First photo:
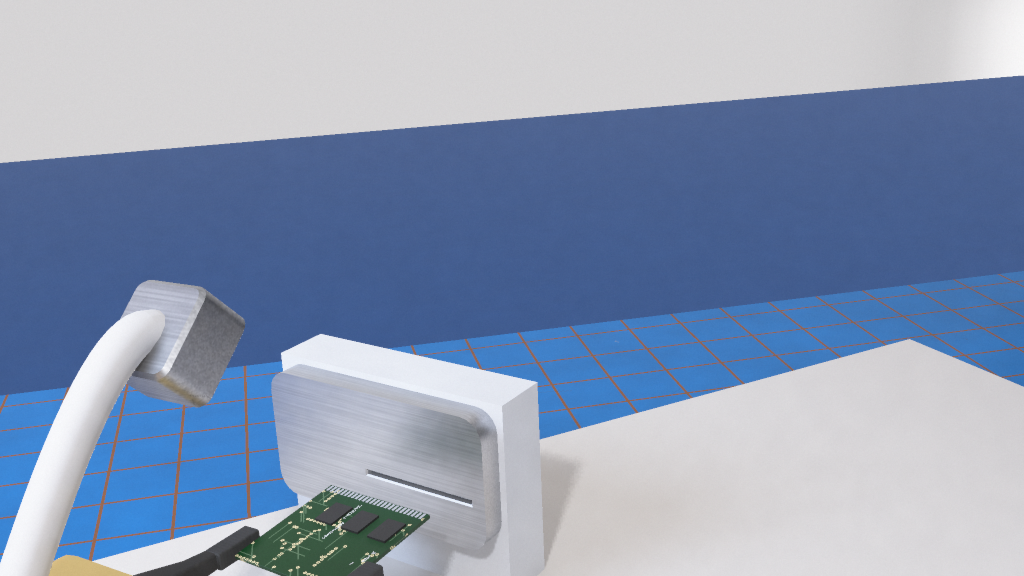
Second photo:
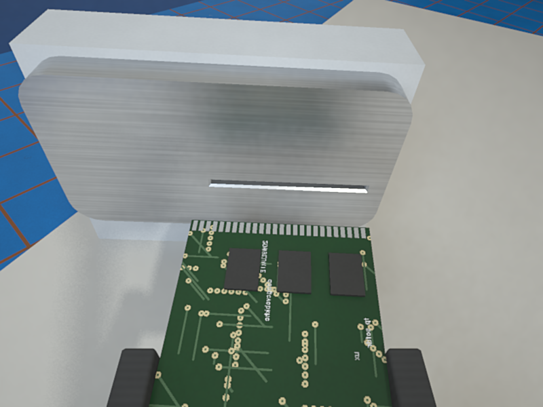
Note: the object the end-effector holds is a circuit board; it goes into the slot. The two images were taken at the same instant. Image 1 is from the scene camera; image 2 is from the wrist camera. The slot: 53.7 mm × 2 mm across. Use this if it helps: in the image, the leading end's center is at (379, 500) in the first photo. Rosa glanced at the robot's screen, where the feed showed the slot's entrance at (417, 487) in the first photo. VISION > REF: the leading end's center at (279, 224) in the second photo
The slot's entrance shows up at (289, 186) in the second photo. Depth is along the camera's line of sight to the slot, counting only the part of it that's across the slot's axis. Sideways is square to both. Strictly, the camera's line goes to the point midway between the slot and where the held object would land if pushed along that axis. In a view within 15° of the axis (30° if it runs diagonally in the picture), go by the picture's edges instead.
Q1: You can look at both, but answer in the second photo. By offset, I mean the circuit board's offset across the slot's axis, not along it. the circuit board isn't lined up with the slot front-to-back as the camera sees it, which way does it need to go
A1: back, away from the camera

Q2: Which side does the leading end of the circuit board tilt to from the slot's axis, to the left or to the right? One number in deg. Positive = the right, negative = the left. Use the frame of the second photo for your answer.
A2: 3.5

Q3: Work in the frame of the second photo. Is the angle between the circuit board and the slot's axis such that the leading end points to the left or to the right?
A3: Right

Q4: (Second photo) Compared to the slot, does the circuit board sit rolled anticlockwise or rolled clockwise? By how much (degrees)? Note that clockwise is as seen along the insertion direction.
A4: Anticlockwise, 3.1°

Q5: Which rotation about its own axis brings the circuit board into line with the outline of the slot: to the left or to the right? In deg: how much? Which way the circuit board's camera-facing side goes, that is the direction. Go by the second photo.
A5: Right, 3.1°
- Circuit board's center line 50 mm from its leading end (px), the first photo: (289, 570)
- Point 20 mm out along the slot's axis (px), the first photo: (386, 509)
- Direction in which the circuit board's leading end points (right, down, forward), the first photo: [0.58, -0.39, 0.72]
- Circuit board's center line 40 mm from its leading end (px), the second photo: (272, 364)
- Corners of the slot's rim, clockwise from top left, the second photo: (211, 180), (365, 186), (364, 191), (211, 185)
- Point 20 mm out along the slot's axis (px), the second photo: (291, 231)
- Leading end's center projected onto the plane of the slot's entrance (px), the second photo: (278, 180)
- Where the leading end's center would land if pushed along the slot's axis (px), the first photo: (409, 479)
